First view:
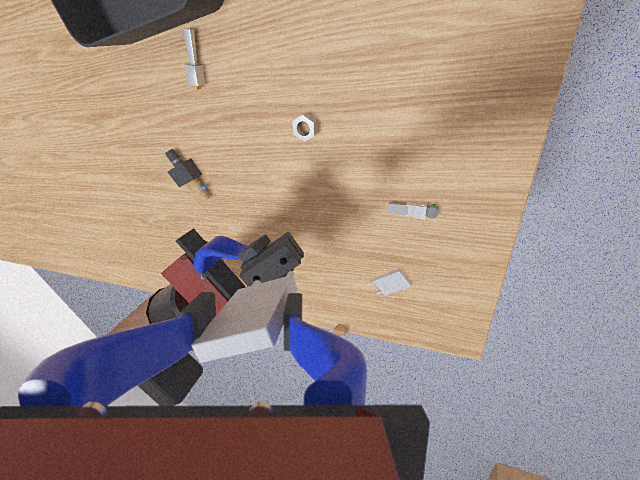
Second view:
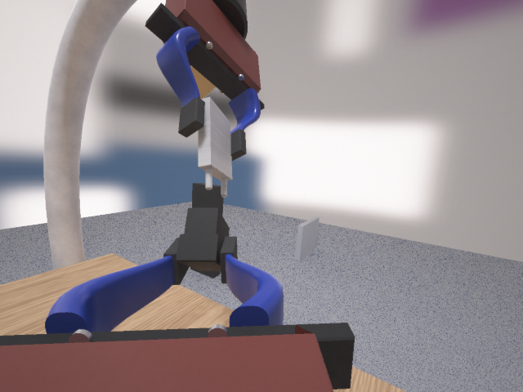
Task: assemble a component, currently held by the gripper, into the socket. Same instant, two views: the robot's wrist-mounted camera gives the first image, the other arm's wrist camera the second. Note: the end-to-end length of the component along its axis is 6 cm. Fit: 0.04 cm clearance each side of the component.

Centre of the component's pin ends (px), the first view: (274, 278)
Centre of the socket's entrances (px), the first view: (269, 270)
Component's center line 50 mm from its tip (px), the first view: (241, 330)
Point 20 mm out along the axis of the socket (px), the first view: (266, 283)
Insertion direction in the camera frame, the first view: [-0.08, -0.26, 0.96]
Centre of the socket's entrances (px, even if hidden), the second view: (211, 218)
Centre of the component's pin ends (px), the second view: (217, 193)
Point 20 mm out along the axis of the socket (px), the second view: (214, 188)
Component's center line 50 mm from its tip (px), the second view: (215, 123)
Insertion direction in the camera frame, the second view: [-0.01, 0.91, -0.40]
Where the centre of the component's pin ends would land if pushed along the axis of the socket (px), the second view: (214, 221)
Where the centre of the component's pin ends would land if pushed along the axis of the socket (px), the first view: (277, 266)
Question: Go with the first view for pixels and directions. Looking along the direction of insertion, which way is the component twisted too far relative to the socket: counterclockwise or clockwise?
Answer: clockwise
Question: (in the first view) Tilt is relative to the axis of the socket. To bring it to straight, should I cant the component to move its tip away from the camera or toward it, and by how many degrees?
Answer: Tip away from the camera, 4°
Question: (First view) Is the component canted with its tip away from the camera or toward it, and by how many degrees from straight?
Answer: Tip toward the camera, 4°
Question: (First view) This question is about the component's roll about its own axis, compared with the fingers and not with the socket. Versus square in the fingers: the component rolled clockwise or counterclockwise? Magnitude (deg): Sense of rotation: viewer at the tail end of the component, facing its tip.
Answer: Counterclockwise, 20°
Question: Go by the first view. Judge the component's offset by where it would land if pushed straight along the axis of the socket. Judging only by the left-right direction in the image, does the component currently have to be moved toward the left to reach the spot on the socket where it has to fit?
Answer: Yes
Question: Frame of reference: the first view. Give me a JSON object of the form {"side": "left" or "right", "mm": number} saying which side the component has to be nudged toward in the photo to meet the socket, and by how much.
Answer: {"side": "left", "mm": 3.9}
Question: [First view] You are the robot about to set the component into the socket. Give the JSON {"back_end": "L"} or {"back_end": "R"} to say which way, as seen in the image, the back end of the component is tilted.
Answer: {"back_end": "L"}
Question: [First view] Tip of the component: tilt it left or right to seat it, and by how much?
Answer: Left by 9°
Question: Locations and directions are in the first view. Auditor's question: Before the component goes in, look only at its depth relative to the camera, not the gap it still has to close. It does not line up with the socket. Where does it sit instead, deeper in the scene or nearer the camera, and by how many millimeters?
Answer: Nearer the camera, 3.3 mm
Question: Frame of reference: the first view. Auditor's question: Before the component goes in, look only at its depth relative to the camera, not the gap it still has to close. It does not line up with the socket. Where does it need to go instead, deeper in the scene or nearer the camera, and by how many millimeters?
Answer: Deeper in the scene, 3.3 mm
